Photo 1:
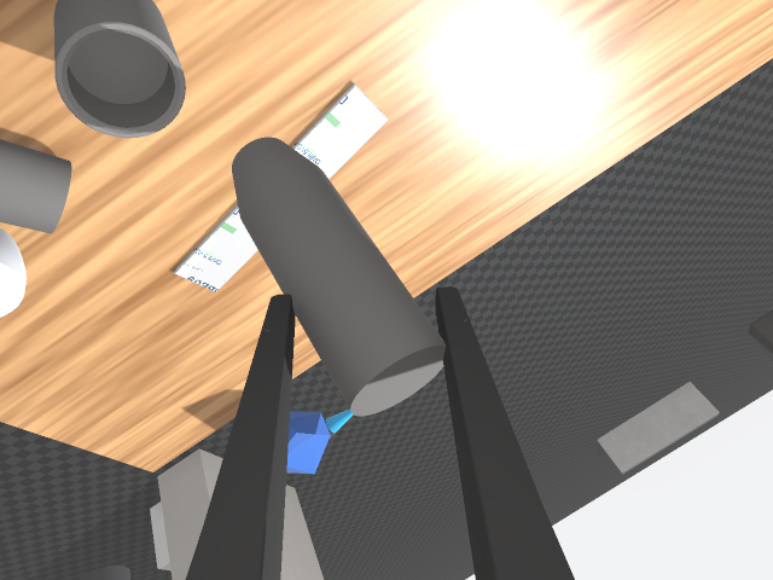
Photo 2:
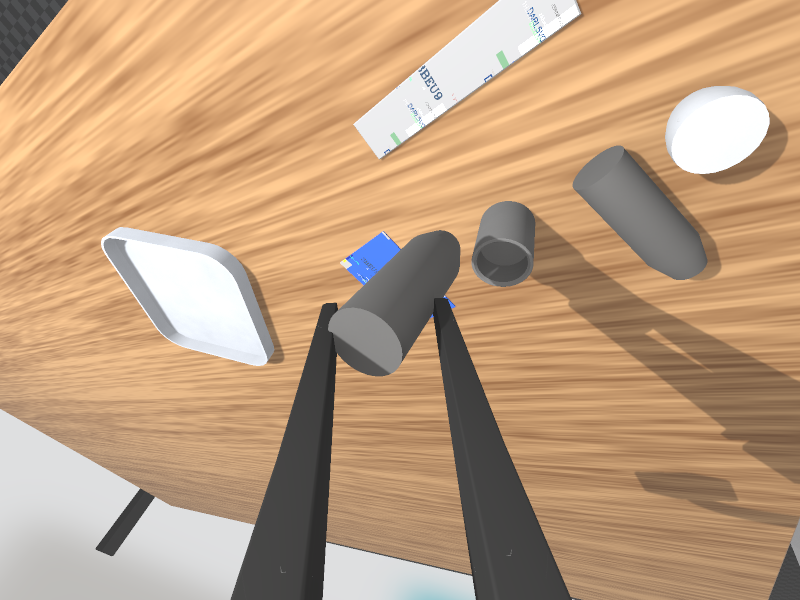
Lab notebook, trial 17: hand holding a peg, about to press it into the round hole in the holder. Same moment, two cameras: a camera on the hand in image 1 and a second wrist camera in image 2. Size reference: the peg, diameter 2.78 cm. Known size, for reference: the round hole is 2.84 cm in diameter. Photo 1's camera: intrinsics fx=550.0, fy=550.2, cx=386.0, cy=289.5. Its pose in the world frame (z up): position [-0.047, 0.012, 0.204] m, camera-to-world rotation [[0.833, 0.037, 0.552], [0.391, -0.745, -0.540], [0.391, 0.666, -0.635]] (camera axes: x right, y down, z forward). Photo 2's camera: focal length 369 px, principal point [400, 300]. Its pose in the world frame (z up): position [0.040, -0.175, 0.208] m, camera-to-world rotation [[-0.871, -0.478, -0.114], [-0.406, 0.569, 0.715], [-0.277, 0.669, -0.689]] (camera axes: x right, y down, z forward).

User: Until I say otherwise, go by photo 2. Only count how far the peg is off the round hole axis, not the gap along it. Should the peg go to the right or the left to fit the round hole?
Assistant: It should go to the right.

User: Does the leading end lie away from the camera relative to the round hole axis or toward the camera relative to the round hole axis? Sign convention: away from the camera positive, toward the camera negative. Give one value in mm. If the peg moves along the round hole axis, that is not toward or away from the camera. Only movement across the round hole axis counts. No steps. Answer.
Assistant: -19.2

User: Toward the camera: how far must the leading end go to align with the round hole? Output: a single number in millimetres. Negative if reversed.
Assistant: -19.2

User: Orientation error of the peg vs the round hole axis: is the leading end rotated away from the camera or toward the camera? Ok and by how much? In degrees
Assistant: away, 10°

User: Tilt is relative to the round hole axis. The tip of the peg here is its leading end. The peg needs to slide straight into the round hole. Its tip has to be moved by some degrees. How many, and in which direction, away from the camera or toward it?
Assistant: 10 degrees, toward the camera.

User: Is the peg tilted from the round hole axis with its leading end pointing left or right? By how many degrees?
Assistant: right, 8°

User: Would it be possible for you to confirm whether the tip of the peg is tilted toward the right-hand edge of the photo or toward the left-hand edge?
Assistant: It is tilted toward the right-hand edge.
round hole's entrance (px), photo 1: [123, 84]
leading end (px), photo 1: [261, 163]
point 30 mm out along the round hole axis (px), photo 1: [134, 135]
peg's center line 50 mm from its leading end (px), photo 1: [337, 282]
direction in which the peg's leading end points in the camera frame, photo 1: [-0.51, -0.74, 0.45]
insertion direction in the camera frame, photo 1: [-0.39, -0.67, 0.64]
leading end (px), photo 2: [442, 248]
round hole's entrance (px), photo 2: [501, 264]
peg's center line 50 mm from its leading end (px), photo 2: [402, 296]
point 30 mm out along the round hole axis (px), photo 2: [496, 299]
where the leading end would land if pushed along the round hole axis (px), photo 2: [450, 224]
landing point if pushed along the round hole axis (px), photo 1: [244, 127]
